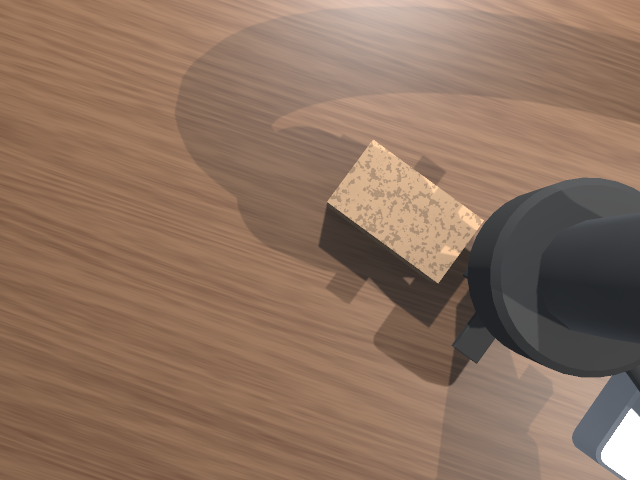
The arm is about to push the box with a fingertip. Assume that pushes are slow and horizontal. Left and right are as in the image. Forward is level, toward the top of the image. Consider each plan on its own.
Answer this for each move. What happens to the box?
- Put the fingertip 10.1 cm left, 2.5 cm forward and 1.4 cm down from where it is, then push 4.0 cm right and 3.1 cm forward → It slides, and turns clockwise by about 45° (seen from above).
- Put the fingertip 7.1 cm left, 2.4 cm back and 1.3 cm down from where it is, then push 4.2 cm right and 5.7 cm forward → It slides, and turns counterclockwise by about 40° (seen from above).
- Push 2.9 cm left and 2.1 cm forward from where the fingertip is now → It slides along with almost no turn.
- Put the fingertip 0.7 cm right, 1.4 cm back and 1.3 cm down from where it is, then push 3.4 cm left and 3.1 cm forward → It slides along with almost no turn.
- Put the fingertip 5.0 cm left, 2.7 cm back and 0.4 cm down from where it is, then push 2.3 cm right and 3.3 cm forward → It slides, and turns counterclockwise by about 25° (seen from above).
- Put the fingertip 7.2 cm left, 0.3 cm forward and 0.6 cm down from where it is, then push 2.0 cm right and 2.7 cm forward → It slides along with almost no turn.
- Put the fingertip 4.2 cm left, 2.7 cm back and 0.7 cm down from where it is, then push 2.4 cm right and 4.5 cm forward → It slides, and turns counterclockwise by about 35° (seen from above).
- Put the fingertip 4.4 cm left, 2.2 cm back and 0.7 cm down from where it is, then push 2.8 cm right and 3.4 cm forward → It slides, and turns counterclockwise by about 35° (seen from above).
